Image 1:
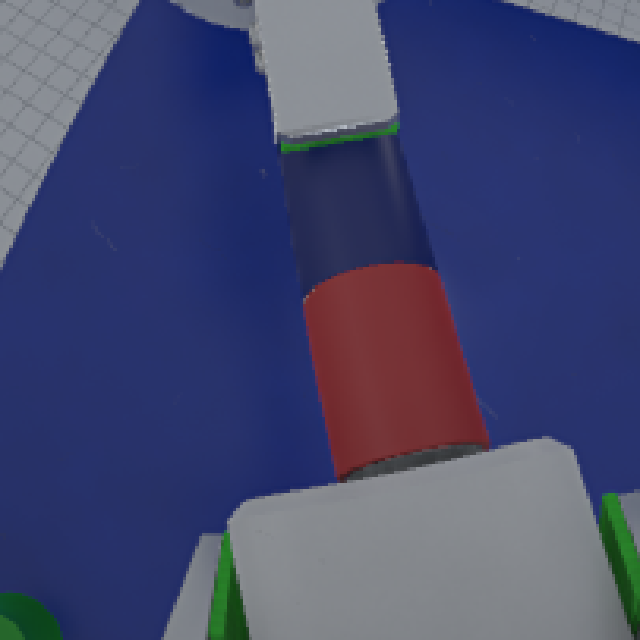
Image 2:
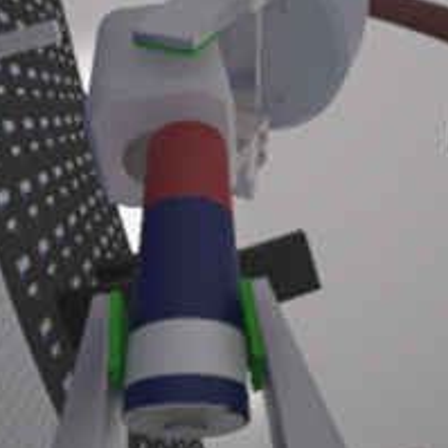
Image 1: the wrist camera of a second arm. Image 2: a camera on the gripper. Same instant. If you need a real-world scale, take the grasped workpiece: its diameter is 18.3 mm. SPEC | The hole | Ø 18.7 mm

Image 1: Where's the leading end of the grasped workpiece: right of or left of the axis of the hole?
Right

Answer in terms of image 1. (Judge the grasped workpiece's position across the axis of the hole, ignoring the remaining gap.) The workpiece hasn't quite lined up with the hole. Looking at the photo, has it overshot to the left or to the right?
It has overshot to the right.

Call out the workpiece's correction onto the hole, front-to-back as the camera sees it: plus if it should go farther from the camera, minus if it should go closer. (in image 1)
+6.4 mm

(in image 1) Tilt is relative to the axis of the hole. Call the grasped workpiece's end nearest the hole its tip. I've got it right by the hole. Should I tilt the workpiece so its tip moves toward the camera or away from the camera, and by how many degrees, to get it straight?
Tip away from the camera, 4°

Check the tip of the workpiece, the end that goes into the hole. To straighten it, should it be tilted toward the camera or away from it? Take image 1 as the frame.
Away from it
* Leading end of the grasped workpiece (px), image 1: (415, 467)
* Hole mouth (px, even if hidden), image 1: (380, 488)
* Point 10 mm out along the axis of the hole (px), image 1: (363, 415)
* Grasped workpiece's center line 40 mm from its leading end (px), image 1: (349, 193)
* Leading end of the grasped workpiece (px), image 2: (187, 149)
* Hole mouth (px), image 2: (160, 163)
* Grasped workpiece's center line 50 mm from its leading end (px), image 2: (186, 343)
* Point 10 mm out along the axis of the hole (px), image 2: (162, 192)
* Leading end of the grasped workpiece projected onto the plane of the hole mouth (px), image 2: (186, 146)
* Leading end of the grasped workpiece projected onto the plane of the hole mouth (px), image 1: (417, 476)
